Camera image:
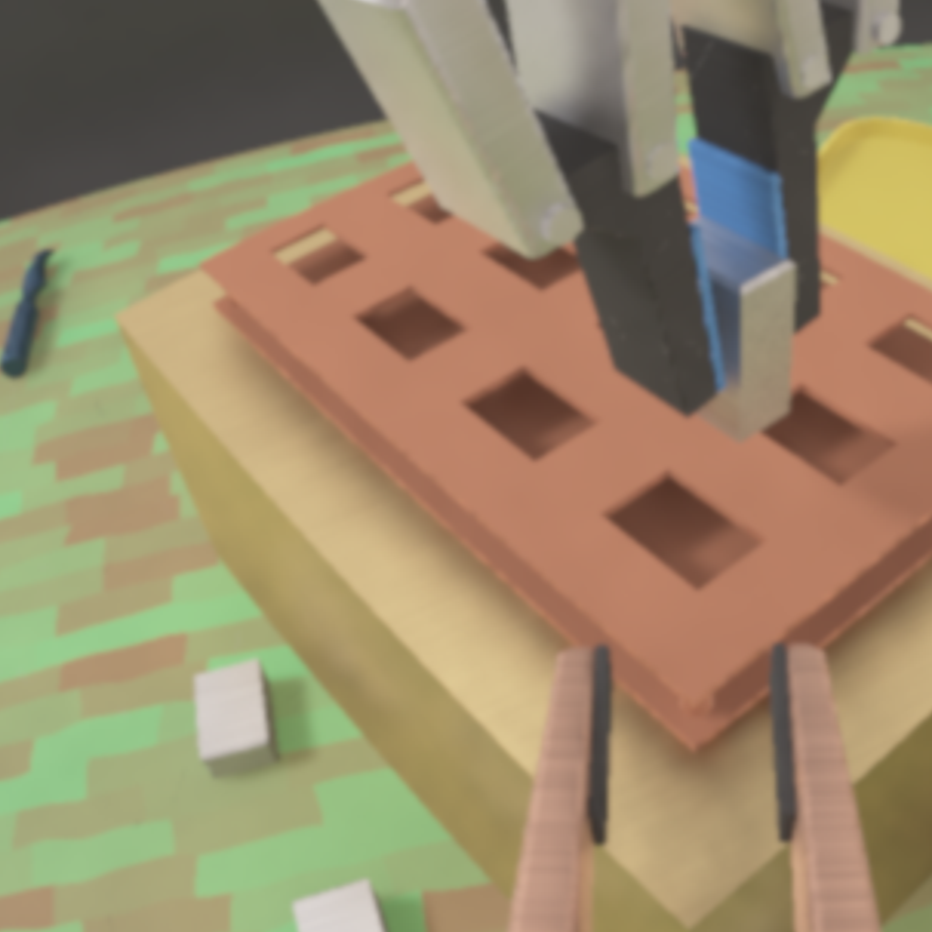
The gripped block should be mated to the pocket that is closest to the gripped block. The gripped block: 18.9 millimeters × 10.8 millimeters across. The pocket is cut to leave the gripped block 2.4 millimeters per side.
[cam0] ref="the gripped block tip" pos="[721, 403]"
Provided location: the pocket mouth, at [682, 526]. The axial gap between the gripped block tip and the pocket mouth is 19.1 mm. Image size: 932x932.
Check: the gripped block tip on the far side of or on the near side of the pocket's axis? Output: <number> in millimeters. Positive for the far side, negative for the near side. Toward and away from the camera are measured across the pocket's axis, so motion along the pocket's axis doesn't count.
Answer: 9

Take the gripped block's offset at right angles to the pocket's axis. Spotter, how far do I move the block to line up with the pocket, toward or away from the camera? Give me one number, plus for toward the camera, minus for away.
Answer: +9 mm

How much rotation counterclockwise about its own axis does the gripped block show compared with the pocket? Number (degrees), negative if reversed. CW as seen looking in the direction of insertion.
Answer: 0.0

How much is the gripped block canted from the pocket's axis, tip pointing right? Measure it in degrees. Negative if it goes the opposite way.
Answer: 0.0
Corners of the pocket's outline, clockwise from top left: [599, 514], [669, 468], [767, 540], [697, 591]
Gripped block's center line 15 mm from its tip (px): [721, 326]
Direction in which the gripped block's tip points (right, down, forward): [0.02, 0.66, 0.75]
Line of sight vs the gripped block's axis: 50.0°
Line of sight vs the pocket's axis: 43.7°
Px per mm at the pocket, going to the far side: 4.4
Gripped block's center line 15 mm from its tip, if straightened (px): [721, 326]
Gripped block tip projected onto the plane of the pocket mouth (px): [721, 489]
